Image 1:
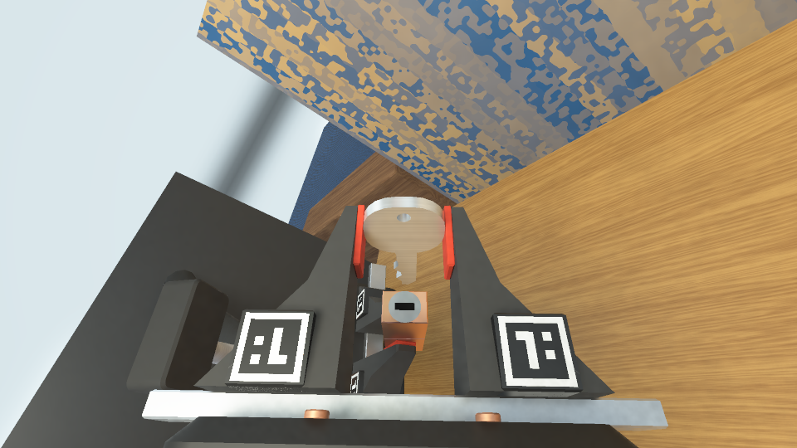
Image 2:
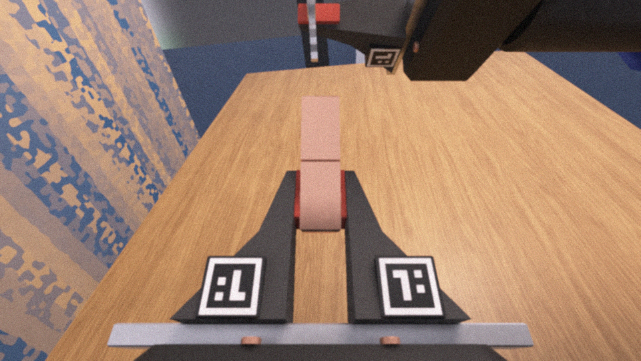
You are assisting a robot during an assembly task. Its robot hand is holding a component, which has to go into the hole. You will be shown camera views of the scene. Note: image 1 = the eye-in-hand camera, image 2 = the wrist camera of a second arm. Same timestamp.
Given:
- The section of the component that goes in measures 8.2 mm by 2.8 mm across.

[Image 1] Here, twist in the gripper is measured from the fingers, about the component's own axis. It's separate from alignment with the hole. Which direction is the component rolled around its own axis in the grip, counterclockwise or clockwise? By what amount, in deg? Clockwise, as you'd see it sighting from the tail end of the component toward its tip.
0°

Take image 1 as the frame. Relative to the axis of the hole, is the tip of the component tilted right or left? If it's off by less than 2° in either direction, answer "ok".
ok

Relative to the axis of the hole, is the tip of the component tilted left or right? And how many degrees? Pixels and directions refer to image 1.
right, 1°

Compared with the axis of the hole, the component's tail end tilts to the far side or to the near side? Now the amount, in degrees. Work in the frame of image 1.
far side, 3°

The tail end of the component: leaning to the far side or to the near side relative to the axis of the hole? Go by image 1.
far side

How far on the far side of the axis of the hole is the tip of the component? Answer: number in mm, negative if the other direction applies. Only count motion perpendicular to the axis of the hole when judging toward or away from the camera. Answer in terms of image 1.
2.6

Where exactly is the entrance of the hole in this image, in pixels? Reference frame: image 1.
x=404, y=306

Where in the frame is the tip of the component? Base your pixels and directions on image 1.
x=405, y=281

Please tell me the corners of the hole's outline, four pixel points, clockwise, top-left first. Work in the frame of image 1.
x=394, y=302, x=414, y=303, x=414, y=310, x=394, y=310

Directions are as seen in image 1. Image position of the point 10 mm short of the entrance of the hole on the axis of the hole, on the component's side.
x=404, y=298

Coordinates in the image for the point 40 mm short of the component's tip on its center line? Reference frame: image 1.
x=404, y=220

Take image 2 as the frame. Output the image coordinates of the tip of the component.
x=314, y=60

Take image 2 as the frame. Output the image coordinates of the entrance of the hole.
x=320, y=107

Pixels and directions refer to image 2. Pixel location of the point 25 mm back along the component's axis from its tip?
x=311, y=9

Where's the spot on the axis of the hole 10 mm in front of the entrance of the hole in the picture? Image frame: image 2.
x=320, y=85

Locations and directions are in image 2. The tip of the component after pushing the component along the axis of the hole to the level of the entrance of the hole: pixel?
x=314, y=107

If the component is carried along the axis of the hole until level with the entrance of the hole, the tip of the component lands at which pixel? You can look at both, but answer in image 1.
x=404, y=300
